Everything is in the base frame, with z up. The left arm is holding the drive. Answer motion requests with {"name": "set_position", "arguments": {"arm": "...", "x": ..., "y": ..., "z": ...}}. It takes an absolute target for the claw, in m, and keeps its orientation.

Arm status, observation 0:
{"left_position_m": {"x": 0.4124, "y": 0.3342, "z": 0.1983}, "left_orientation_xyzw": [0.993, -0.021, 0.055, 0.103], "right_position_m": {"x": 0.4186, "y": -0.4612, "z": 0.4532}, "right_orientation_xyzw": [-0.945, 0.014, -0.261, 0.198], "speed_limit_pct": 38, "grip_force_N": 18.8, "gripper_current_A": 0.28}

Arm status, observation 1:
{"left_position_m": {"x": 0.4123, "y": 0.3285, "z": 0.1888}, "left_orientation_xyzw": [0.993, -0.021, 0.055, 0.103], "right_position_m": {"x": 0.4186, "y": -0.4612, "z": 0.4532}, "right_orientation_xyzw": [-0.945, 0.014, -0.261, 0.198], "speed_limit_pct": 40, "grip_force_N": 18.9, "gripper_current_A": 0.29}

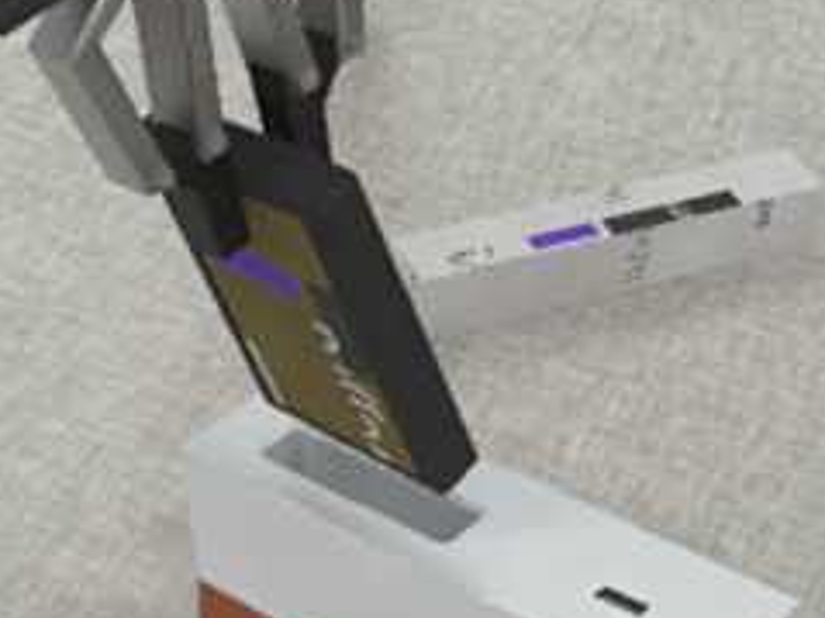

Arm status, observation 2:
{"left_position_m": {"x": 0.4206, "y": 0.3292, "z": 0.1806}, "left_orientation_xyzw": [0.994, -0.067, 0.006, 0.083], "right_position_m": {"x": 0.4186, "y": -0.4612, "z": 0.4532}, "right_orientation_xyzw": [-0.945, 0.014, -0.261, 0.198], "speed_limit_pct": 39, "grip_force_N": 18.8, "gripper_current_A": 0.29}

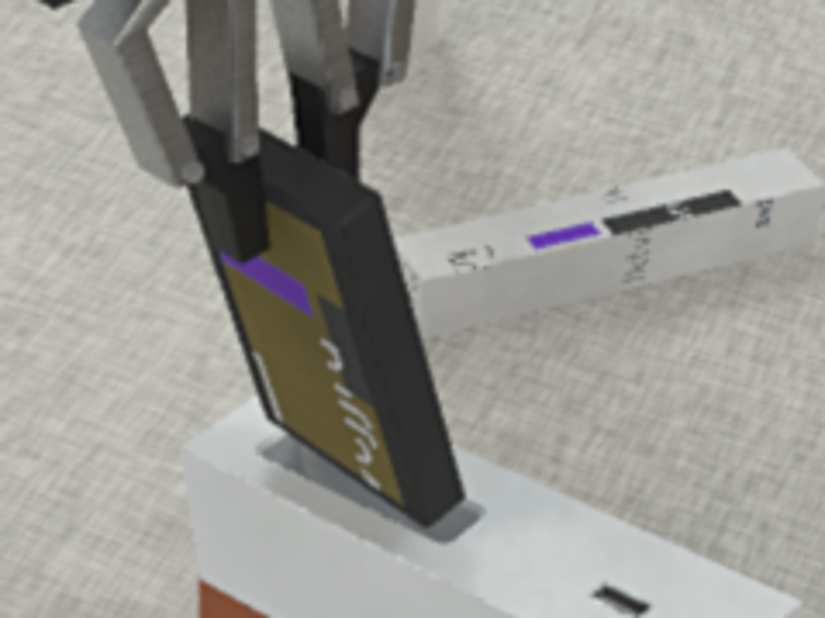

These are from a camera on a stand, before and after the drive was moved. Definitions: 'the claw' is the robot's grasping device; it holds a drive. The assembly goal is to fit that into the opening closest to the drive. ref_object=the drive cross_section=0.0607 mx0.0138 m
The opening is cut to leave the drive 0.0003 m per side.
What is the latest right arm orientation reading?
[-0.945, 0.014, -0.261, 0.198]

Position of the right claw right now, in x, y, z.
{"x": 0.4186, "y": -0.4612, "z": 0.4532}

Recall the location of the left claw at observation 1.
{"x": 0.4123, "y": 0.3285, "z": 0.1888}
